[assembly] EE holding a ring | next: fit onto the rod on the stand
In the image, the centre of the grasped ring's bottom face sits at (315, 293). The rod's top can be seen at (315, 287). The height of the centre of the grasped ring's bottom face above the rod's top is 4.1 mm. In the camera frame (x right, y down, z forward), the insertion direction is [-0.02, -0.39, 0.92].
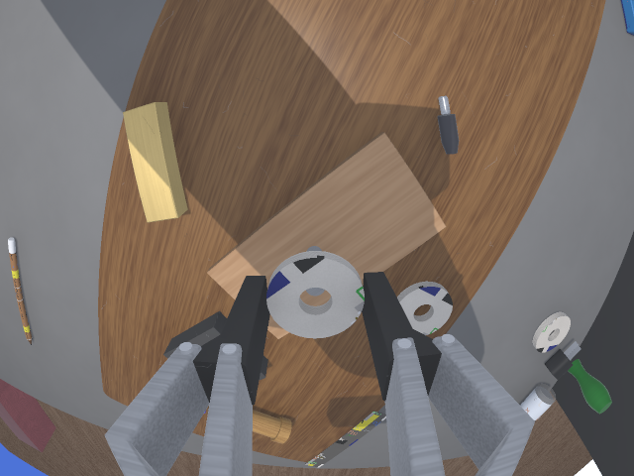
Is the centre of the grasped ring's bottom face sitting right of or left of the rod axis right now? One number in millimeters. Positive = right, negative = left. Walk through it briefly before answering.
Leading end at (315, 293), rod at (315, 287)
Gap along the axis ≈ 4.1 mm
Pushed straight on, it lands at (315, 288)
Its miss has a component of 0.0 px left
Scale that way ≈ 2.07 px/mm
Offset = 0.0 / 2.07 = 0.0 mm
Answer: 0.0
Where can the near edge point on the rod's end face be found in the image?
(315, 279)
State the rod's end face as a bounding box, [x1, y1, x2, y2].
[305, 279, 325, 295]
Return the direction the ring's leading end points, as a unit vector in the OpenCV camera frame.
[-0.02, -0.39, 0.92]
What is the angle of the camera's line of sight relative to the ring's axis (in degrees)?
33
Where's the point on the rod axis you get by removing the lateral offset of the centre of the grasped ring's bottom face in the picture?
(315, 292)
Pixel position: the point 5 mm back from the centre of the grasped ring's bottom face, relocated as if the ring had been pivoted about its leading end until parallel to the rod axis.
(315, 299)
